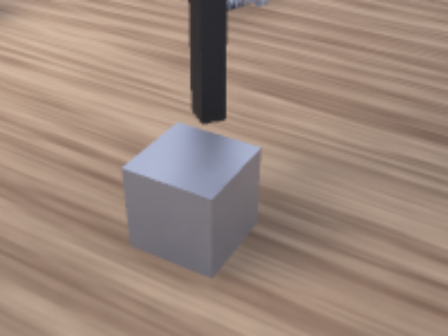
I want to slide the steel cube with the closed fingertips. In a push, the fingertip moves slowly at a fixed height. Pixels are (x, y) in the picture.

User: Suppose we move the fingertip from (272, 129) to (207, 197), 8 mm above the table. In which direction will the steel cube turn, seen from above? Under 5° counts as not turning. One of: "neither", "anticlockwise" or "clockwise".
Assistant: neither
